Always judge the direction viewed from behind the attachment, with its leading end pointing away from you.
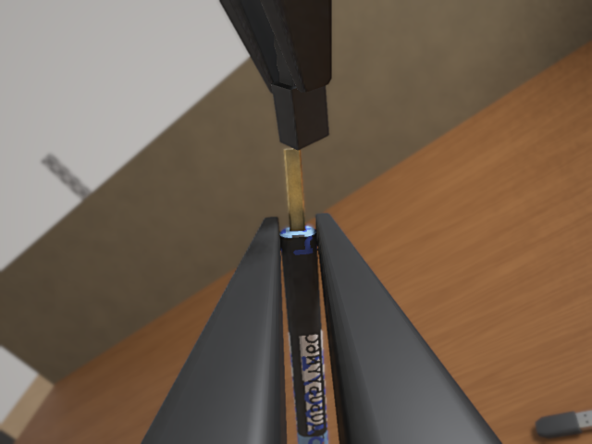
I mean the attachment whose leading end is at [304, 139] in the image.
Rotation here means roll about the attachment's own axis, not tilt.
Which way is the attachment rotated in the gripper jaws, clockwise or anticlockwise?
Anticlockwise
